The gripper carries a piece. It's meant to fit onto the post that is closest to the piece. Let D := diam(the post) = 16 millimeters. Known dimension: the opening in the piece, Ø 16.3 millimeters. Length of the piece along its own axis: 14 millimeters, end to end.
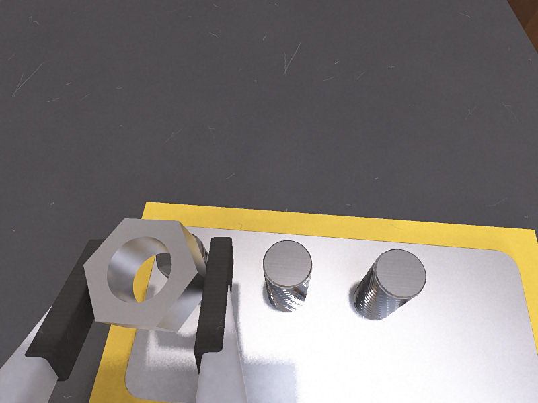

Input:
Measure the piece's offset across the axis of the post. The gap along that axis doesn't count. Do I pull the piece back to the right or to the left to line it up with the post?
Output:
right
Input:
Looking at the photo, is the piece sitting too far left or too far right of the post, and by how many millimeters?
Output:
Too far left, 0.7 mm
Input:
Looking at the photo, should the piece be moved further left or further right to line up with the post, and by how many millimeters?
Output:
Further right, 0.7 mm
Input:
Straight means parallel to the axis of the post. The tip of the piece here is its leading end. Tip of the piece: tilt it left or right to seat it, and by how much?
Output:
Left by 5°
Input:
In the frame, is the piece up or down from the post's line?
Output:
It's down from the line in the frame.
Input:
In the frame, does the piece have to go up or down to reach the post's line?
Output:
It has to go up in the frame.
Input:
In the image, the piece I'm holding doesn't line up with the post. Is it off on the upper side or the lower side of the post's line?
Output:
lower
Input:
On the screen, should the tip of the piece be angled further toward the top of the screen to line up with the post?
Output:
No
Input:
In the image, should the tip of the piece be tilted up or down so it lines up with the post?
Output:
down
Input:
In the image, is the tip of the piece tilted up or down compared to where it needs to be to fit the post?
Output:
up
